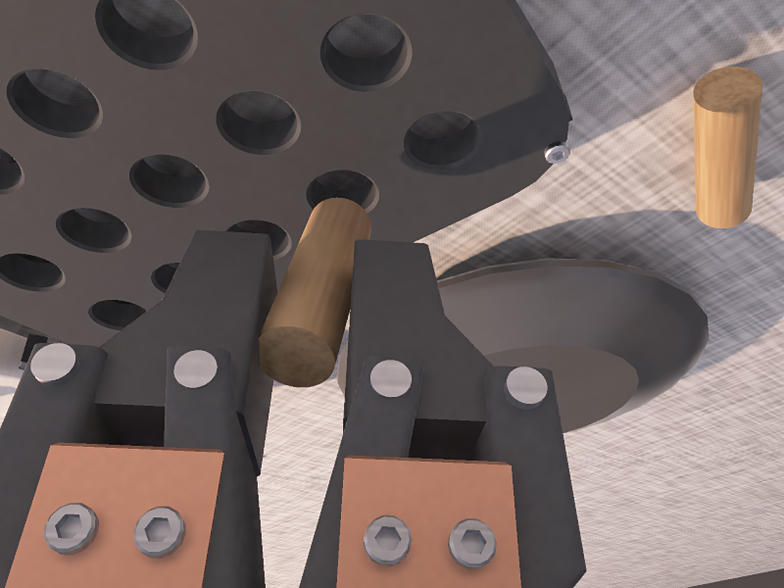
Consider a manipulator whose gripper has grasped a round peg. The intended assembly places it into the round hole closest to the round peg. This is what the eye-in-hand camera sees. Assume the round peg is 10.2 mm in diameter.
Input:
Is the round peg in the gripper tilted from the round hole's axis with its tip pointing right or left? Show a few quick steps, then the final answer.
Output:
Tip at (340, 225)
30 mm back along its center line: (299, 344)
If it were straight, that would be at (342, 392)
The difference has a component of 41.1 px left
At about 7.53 px/mm, that's 41.1 / 7.53 = 5.5 mm
Its rear end leans asin(5.5 / 30) = 11° that way, so its tip points right
Final answer: Right

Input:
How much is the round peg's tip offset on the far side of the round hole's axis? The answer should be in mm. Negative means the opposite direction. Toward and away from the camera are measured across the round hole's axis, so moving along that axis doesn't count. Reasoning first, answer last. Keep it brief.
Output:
Tip at (340, 225), round hole at (342, 195)
Gap along the axis ≈ 8.4 mm
Pushed straight in, it lands at (340, 187)
Its miss has a component of 8.1 px toward the camera
Scale that way ≈ 3.97 px/mm
Offset = 8.1 / 3.97 = 2.0 mm
Final answer: -2.0

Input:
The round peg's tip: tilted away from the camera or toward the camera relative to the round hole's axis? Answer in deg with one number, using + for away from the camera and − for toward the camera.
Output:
19
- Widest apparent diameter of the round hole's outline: 66 px
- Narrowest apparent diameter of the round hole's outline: 45 px
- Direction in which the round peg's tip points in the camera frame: [0.12, -0.59, 0.80]
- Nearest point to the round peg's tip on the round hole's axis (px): (343, 233)
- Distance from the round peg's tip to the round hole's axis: 2.1 mm
